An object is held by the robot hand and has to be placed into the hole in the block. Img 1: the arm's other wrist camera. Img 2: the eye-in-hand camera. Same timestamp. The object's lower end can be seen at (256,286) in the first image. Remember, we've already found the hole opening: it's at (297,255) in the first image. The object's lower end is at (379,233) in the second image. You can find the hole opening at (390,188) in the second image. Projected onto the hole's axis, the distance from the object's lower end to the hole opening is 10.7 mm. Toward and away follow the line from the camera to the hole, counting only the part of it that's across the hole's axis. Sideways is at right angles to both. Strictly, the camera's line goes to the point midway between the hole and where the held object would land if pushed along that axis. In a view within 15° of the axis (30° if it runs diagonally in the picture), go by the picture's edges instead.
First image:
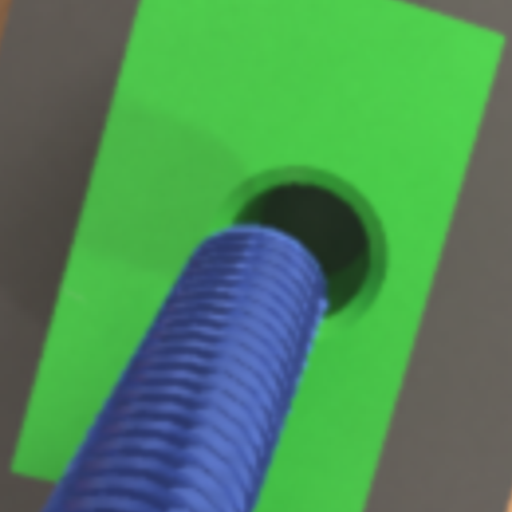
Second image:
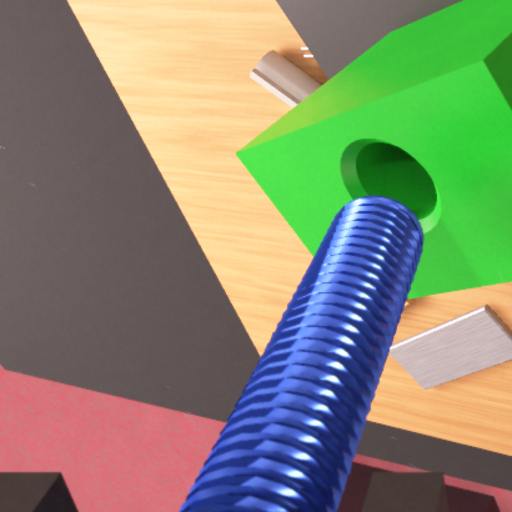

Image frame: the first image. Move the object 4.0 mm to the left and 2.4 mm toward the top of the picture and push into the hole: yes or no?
No. That move goes the wrong way. Swing the object's tail end 8.9 degrees to the right and 22.3 degrees toward the top of the picture, pivoting on its tip. Move the object 4.0 mm to the right and 2.4 mm toward the top of the picture. Then push it straight in.
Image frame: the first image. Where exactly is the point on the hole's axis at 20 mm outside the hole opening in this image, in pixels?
(287,273)
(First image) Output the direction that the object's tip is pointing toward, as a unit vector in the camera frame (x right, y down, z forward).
[0.00, -0.51, 0.86]
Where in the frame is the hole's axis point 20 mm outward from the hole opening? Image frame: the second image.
(324,255)
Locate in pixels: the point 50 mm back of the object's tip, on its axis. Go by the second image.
(291,441)
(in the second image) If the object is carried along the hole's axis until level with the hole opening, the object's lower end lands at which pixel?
(412,198)
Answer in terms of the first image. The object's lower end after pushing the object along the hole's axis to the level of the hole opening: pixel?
(264,275)
